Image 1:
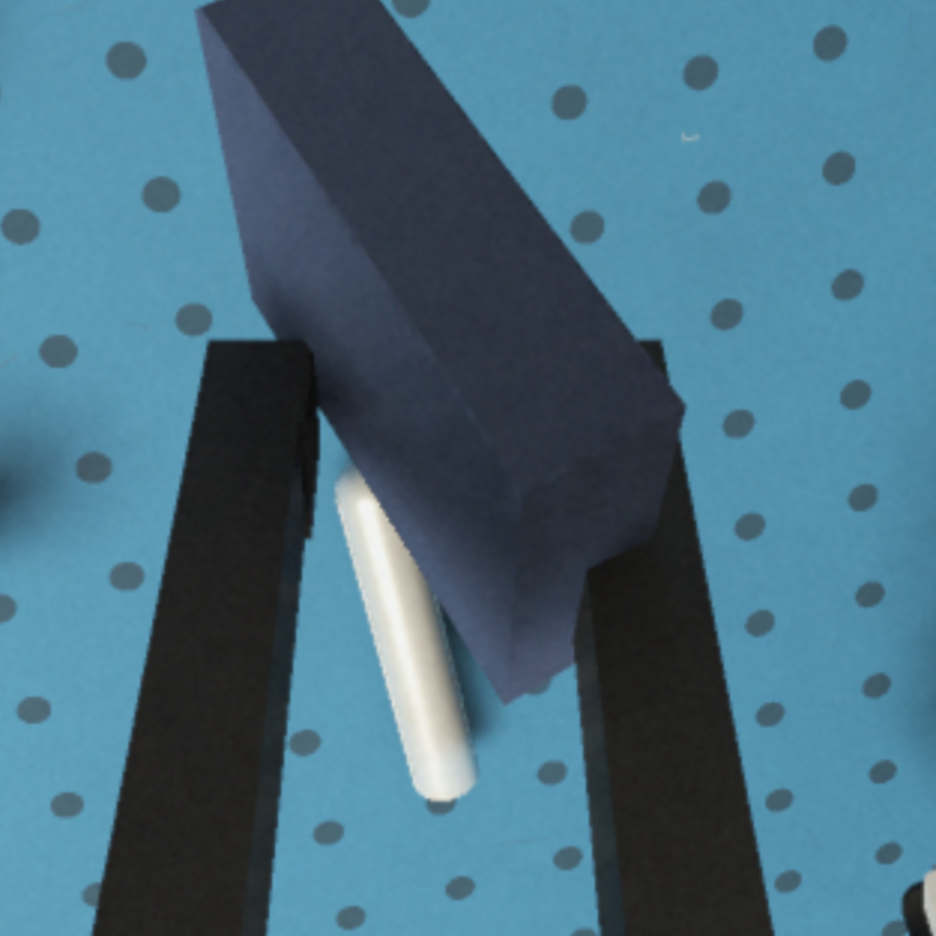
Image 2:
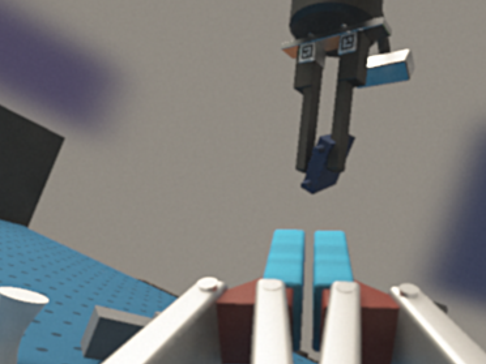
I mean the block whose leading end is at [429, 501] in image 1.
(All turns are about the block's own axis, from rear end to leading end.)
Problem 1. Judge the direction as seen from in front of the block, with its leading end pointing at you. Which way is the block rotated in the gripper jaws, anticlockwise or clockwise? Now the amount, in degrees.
Clockwise, 31 degrees

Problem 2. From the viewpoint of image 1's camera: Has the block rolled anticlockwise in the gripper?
Yes

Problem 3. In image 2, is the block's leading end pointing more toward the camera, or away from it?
Toward
